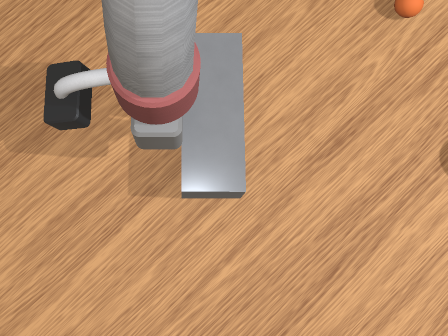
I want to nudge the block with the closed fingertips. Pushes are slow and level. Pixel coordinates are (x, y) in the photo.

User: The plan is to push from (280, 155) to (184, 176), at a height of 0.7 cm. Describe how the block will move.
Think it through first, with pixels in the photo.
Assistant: In the photo, it goes mostly left.
The center of mass is at (211, 116). Projected to the push's height, it's at (210, 121).
The push's line passes below the center of mass.
Pushing left, below the center of mass, turns it clockwise.
Answer: It slides, and turns clockwise by about 40° (seen from above).
